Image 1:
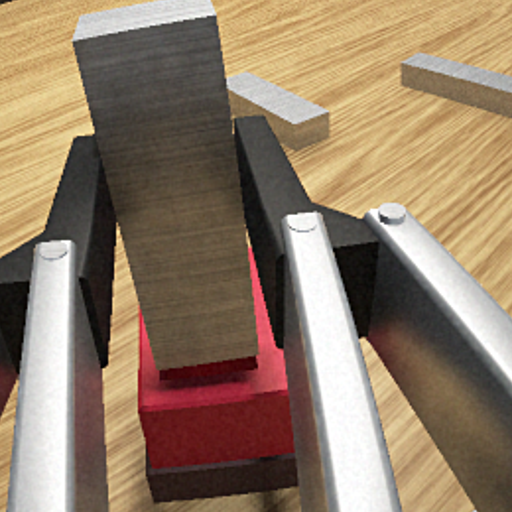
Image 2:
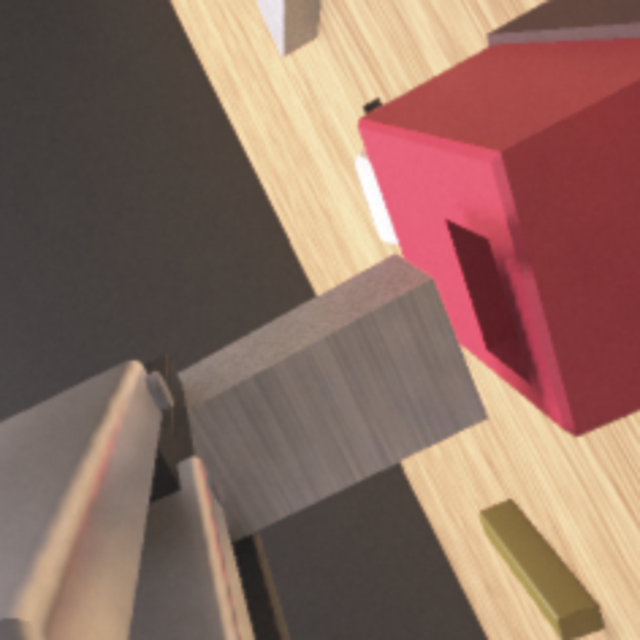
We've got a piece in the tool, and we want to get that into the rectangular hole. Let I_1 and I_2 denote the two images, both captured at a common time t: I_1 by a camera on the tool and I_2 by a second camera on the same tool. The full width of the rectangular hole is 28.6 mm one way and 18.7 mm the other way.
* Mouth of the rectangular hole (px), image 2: x=487, y=300
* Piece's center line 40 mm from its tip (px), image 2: x=238, y=439
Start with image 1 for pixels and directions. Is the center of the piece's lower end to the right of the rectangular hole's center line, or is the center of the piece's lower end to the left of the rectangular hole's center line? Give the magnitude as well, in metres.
0.000 m
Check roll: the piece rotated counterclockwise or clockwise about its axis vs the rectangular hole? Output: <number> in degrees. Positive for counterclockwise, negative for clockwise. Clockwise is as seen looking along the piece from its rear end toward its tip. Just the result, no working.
0
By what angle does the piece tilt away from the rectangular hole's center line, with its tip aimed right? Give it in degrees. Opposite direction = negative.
2
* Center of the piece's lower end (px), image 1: x=205, y=339
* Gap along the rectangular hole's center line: 0.010 m
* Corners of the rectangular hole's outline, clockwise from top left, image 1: x=158, y=335, x=250, y=324, x=258, y=369, x=159, y=380
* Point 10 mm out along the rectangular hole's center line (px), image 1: x=203, y=328
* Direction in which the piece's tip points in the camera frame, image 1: [0.19, 0.85, 0.49]
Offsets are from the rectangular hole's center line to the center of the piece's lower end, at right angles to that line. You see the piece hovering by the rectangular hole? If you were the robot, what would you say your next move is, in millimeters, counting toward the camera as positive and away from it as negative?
-5 mm
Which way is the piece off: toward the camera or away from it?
Toward the camera, 5 mm.
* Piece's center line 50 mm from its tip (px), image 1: x=177, y=191
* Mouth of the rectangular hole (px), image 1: x=206, y=352
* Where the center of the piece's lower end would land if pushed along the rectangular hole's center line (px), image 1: x=208, y=363
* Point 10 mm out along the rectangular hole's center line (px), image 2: x=432, y=326
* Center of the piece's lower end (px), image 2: x=441, y=334
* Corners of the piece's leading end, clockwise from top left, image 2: x=395, y=252, x=433, y=277, x=489, y=418, x=447, y=379
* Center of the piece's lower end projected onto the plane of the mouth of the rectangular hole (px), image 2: x=498, y=307
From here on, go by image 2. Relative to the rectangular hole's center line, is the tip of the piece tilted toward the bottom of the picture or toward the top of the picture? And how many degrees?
Up, 2 degrees
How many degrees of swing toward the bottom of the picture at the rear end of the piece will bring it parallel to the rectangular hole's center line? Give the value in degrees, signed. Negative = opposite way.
-2
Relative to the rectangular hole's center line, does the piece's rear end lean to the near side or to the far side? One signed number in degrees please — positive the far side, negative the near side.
1
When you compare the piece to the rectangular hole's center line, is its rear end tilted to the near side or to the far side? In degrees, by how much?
Far side, 1 degree
